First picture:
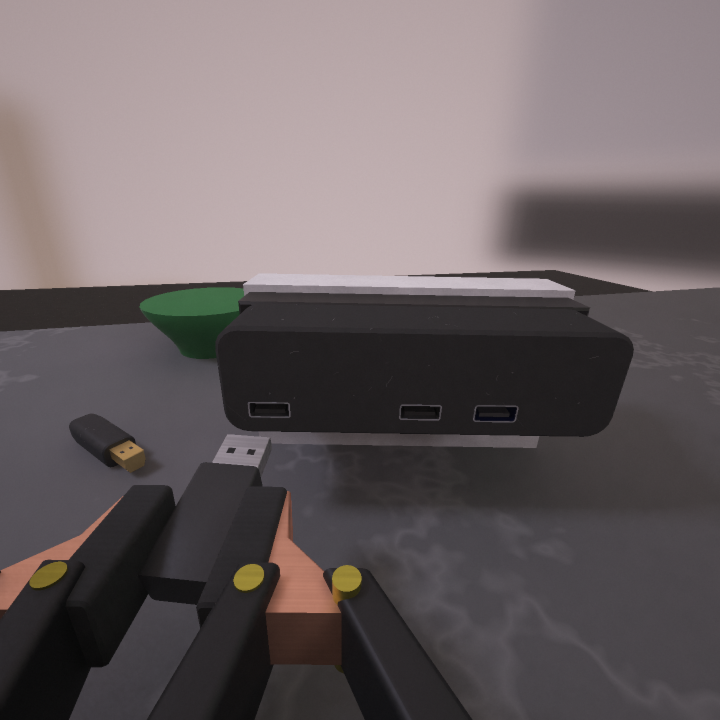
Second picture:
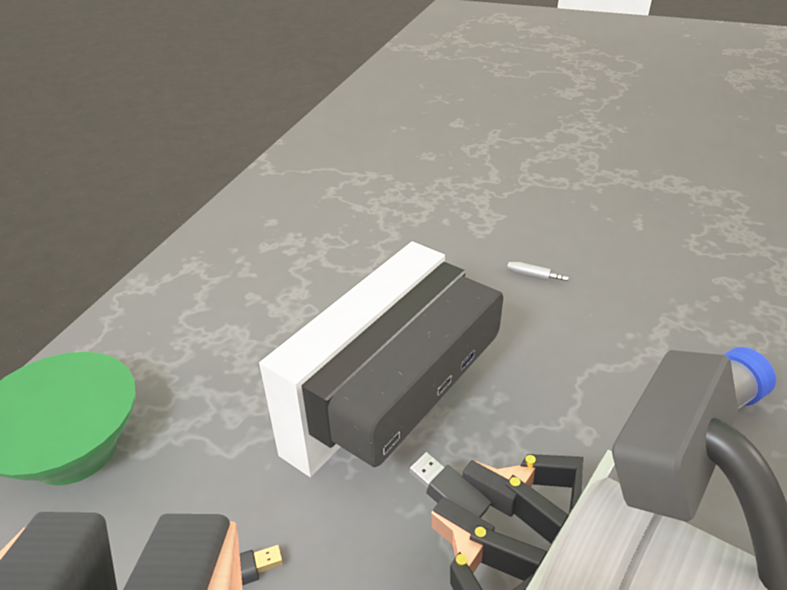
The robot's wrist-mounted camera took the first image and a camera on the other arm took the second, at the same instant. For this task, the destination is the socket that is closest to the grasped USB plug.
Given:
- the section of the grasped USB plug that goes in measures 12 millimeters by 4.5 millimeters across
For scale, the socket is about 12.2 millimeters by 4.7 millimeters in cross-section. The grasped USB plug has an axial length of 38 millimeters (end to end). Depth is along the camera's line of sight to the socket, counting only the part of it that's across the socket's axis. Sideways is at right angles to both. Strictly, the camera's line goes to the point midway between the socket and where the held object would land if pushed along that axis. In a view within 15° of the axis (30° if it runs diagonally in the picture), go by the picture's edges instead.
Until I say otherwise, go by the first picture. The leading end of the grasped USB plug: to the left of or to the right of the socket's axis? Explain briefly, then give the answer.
Tip at (250, 441), socket at (269, 409)
Gap along the axis ≈ 16.6 mm
Pushed straight in, it lands at (264, 409)
Its miss has a component of 4.3 px to the left
Scale that way ≈ 3.24 px/mm
Offset = 4.3 / 3.24 = 1.3 mm
Final answer: Left
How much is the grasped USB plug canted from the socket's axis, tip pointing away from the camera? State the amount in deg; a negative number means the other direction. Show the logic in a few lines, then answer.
Tip at (250, 441)
30 mm back along its center line: (200, 548)
If it were straight, that would be at (207, 531)
The difference has a component of 21.9 px further from the camera
At about 3.56 px/mm, that's 21.9 / 3.56 = 6.2 mm
Its back end leans asin(6.2 / 30) = 12° that way, so its tip points nearer to the camera
Final answer: -12
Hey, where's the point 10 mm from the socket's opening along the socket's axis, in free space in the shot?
(261, 427)
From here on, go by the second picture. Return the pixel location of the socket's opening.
(391, 443)
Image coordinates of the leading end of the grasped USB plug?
(417, 461)
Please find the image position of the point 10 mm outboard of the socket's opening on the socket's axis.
(408, 453)
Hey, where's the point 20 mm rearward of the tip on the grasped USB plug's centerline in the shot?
(449, 489)
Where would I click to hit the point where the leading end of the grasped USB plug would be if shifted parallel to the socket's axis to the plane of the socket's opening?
(389, 445)
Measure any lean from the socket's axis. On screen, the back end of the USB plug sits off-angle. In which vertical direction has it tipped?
Down
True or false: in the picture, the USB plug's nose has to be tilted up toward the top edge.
False
